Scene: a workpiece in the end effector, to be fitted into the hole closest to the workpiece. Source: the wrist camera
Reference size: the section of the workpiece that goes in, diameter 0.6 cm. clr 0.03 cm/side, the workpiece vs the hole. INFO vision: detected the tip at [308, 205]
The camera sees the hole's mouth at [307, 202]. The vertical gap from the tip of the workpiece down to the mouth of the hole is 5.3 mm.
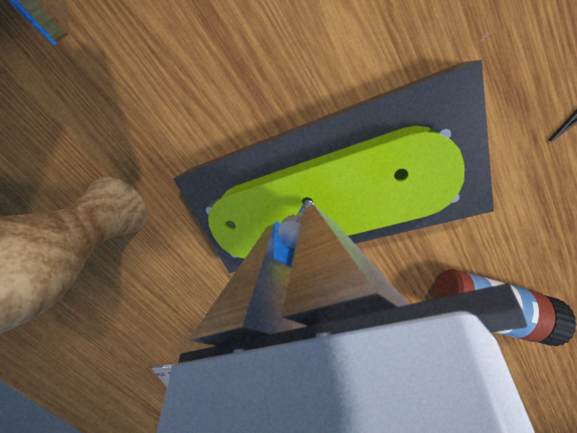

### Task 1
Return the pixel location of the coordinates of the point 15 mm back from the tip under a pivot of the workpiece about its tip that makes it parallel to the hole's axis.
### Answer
[305, 219]

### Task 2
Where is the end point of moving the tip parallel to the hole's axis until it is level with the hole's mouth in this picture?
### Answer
[309, 201]

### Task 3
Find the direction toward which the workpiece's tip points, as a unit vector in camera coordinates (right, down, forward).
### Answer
[0.28, -0.51, 0.81]

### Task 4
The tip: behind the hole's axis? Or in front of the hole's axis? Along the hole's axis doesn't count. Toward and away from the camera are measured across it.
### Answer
in front

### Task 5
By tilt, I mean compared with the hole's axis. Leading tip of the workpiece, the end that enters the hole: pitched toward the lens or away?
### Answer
Toward the lens

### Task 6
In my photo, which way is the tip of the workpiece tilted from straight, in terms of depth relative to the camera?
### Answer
Toward the camera

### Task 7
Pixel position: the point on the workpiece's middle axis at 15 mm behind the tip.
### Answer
[300, 220]
